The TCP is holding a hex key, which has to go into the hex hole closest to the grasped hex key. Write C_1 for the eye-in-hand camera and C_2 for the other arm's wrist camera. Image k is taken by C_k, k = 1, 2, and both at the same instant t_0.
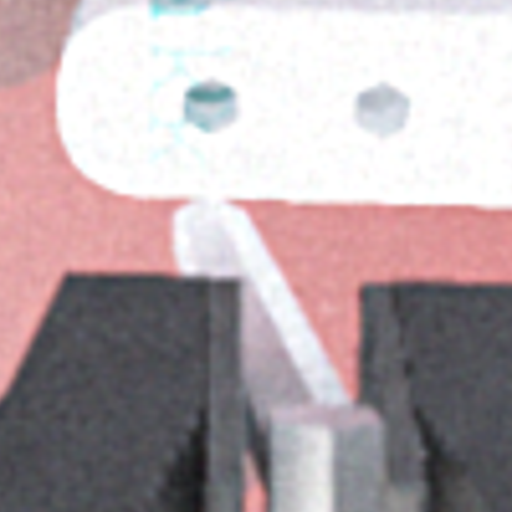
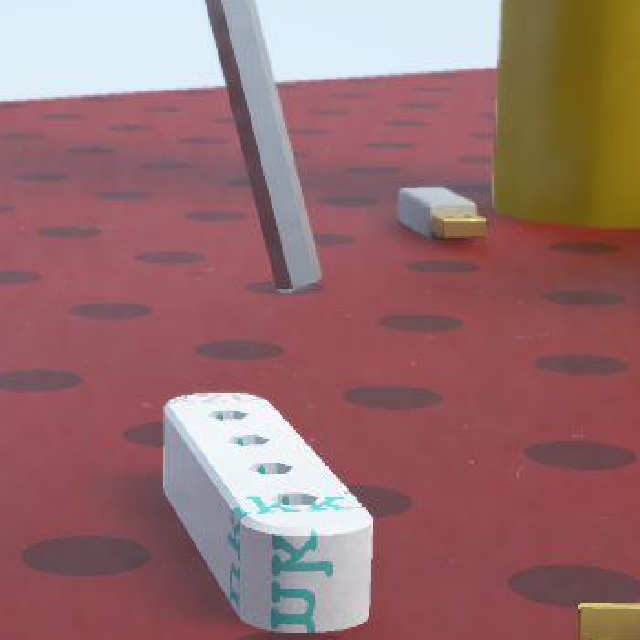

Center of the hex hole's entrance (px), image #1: x=211, y=106
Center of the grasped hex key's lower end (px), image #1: x=208, y=231
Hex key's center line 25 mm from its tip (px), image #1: x=233, y=285
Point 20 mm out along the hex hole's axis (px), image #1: x=209, y=189
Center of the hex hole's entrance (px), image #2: x=295, y=498
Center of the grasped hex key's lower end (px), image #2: x=300, y=286
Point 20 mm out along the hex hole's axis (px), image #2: x=298, y=353
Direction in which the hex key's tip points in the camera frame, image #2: [0.26, 0.92, 0.30]
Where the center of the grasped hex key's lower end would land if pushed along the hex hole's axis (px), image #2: x=295, y=498
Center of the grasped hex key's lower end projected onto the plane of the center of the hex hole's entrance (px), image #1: x=211, y=105
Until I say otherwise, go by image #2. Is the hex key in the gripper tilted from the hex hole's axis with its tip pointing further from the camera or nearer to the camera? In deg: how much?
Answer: Nearer, 1 deg
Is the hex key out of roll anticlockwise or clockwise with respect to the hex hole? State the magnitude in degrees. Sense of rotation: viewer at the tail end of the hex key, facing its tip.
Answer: 0 deg
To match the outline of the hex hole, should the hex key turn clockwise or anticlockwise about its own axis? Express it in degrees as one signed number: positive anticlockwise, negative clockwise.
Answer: 0
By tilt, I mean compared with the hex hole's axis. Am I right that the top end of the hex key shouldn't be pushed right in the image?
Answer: No
